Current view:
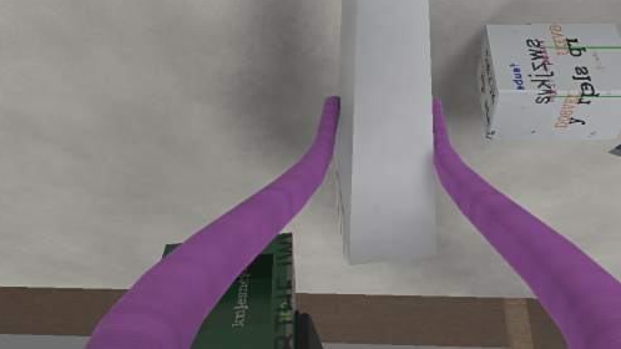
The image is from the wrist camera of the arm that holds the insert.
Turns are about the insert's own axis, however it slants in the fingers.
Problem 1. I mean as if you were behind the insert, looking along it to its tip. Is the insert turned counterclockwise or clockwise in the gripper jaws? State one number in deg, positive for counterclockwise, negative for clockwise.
10.1
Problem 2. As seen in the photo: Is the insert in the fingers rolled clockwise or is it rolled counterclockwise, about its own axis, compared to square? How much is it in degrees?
Counterclockwise, 10.1 degrees
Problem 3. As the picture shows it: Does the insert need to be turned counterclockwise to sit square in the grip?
No
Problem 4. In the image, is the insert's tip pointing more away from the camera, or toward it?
Away
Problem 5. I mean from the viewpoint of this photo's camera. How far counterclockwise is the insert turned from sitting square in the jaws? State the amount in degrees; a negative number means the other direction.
10.1
